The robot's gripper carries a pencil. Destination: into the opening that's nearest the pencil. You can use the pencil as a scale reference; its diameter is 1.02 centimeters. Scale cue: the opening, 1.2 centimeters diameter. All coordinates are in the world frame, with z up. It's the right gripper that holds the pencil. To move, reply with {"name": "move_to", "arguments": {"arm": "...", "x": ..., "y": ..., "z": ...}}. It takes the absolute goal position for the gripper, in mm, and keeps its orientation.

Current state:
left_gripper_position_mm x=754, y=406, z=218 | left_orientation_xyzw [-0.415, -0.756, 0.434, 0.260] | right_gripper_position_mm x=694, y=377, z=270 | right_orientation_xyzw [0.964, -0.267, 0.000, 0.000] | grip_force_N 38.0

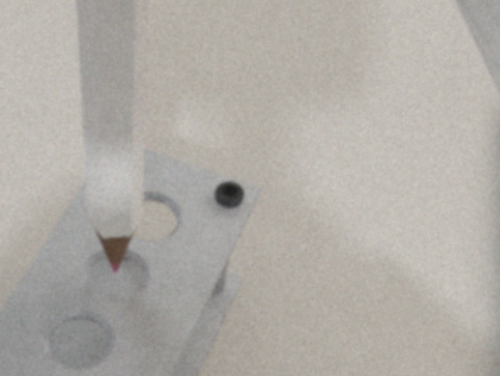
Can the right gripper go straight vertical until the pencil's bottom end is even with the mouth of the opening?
{"name": "move_to", "arguments": {"arm": "right", "x": 694, "y": 377, "z": 269}}
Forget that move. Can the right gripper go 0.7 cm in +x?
{"name": "move_to", "arguments": {"arm": "right", "x": 701, "y": 377, "z": 270}}
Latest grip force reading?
38.0 N
